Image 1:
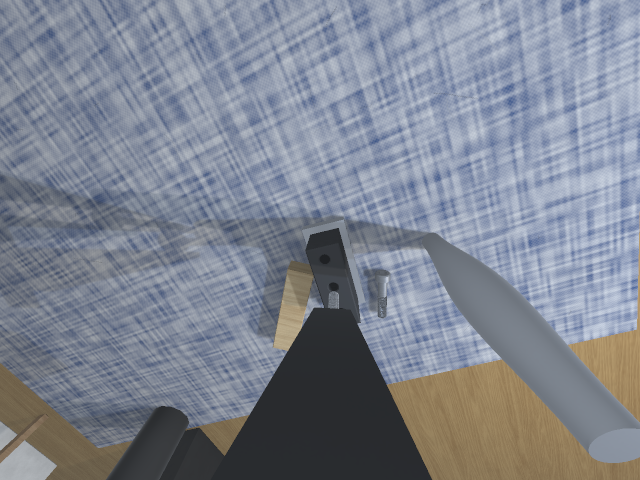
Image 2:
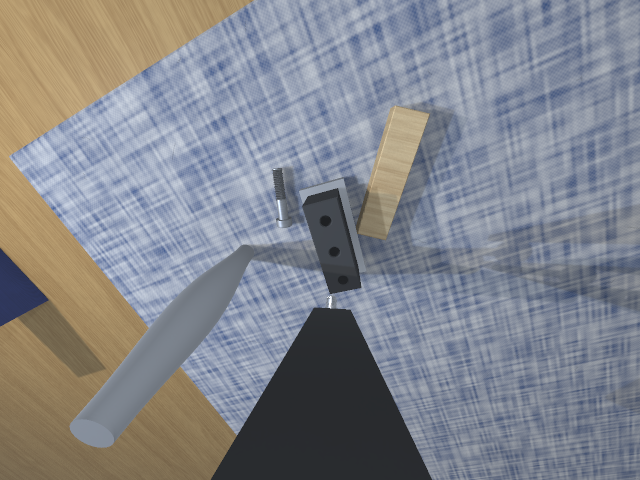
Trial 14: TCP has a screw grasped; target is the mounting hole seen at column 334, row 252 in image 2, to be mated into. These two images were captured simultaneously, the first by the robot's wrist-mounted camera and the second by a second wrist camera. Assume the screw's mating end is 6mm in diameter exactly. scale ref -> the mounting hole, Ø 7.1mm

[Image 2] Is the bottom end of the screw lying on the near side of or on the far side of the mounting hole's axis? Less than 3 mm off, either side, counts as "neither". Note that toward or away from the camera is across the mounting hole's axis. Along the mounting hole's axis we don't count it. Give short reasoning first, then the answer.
Image 2: leading end at (331, 299), mounting hole at (334, 252)
Image 1: leading end at (333, 295), mounting hole at (333, 287)
Let g be the gap along the axis, d the offset away from image 2's camera, and s the offset to the right in image 2
s ≈ -0.5 mm
In image 2 it looks 26.7 mm out along the axis: 0.42 g + 0.91 d = 26.7
In image 1 it looks 4.5 mm out along the axis: 0.54 g - 0.84 d = 4.5
Solving: g = 31.4 mm, d = 14.8 mm
Final answer: far side
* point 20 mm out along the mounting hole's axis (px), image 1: (332, 304)
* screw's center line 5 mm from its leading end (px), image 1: (333, 301)
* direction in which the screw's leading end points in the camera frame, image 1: [0.07, -0.41, 0.91]
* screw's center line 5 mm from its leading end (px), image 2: (331, 304)
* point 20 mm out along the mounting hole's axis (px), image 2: (334, 266)
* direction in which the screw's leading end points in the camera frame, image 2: [0.08, -0.33, 0.94]
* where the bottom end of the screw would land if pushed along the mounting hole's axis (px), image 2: (333, 272)
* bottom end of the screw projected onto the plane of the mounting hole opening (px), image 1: (334, 268)
